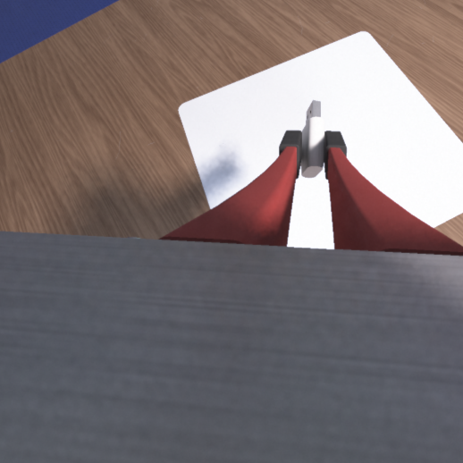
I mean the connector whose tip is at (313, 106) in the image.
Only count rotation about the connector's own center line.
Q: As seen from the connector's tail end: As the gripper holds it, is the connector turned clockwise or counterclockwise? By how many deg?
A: 17.7° clockwise
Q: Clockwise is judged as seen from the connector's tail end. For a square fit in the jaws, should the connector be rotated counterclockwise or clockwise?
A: Counterclockwise
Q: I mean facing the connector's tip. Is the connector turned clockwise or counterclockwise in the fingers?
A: Counterclockwise
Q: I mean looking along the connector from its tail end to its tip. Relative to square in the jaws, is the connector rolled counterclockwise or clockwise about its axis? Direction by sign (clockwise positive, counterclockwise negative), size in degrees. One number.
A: 17.7
